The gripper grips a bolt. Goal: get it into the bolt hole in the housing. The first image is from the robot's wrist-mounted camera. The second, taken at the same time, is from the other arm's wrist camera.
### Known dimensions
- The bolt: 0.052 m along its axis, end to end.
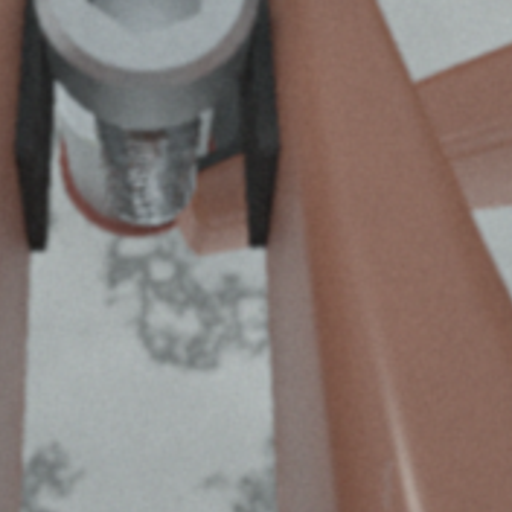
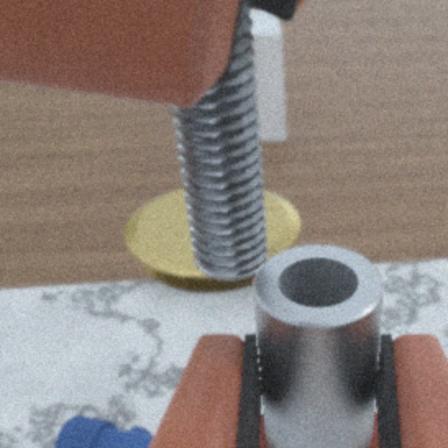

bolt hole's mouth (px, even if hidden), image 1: [135, 77]
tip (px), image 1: [148, 179]
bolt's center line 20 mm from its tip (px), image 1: [147, 120]
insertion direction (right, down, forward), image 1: [-0.04, 0.44, 0.90]
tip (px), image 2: [231, 259]
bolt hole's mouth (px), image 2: [318, 281]
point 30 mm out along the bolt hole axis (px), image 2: [316, 52]
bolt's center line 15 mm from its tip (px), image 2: [220, 156]
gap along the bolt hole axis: 1.5 mm
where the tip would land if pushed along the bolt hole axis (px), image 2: [232, 268]
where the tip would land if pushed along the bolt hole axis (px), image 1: [148, 183]
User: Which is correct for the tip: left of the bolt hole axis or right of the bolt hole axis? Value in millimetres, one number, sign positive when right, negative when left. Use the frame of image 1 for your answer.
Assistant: 1.2
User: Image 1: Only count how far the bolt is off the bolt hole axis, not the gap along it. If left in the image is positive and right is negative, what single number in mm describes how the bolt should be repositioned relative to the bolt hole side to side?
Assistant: +1.2 mm
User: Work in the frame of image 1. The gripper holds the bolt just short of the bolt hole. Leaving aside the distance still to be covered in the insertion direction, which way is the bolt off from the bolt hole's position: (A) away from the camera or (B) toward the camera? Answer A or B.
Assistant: B
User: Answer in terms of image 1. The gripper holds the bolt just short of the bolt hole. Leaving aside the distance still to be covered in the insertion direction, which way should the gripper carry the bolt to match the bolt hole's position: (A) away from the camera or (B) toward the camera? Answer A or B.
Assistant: A
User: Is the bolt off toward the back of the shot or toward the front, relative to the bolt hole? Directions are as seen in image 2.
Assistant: Toward the back
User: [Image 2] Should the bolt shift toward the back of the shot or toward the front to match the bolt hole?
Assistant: Toward the front
